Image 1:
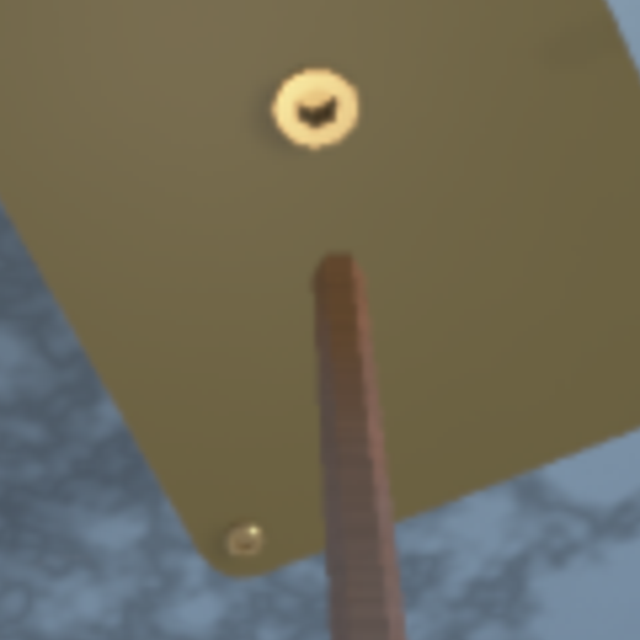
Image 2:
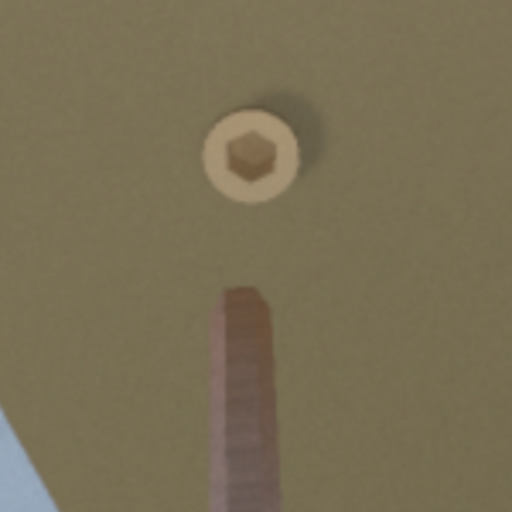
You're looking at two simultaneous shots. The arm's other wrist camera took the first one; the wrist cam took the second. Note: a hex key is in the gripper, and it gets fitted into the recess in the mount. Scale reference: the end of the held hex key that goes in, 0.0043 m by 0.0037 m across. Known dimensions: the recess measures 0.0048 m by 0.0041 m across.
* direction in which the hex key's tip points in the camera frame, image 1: [0.11, -0.18, 0.98]
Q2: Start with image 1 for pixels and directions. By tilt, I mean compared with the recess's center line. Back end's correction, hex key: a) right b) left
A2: a
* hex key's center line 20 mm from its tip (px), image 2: (245, 463)
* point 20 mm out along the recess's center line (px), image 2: (239, 233)
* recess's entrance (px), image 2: (251, 156)
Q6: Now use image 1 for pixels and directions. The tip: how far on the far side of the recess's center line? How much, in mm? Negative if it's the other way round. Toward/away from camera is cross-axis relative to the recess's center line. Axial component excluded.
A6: -0.8
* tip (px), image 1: (338, 274)
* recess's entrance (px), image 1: (316, 108)
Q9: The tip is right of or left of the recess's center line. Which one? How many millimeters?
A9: left, 0.7 mm
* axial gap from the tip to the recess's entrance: 34.5 mm
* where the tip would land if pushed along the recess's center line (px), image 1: (307, 102)
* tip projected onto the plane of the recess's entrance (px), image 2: (261, 163)
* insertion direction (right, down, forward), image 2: [-0.01, -0.17, 0.99]
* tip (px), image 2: (241, 309)
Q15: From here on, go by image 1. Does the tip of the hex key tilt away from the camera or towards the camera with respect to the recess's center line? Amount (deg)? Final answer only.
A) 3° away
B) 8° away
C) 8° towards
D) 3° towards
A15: B
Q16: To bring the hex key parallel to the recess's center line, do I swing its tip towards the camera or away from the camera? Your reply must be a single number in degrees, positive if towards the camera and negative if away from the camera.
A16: 8
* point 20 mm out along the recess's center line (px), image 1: (333, 200)
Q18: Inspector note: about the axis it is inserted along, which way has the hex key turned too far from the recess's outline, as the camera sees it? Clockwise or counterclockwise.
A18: clockwise
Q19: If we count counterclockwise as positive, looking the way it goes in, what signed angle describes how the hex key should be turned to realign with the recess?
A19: 24°
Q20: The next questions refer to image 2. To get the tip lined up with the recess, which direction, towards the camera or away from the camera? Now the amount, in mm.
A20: towards, 0.5 mm
